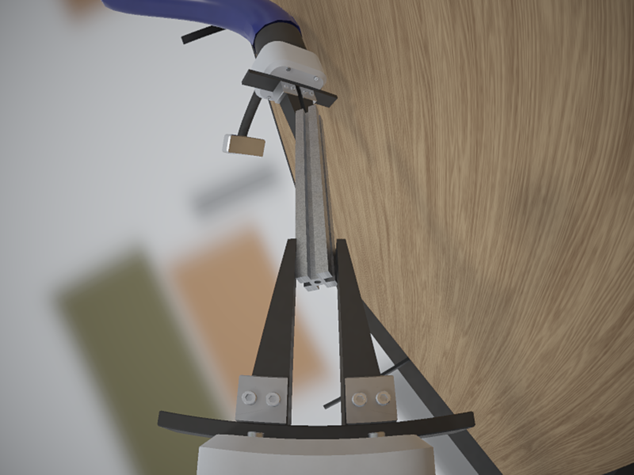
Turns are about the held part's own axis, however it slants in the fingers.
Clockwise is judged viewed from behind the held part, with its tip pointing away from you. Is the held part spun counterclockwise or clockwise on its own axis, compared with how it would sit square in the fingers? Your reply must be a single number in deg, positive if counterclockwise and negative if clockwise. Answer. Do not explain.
20
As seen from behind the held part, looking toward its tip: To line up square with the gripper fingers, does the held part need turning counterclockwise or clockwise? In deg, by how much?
clockwise, 20 degrees
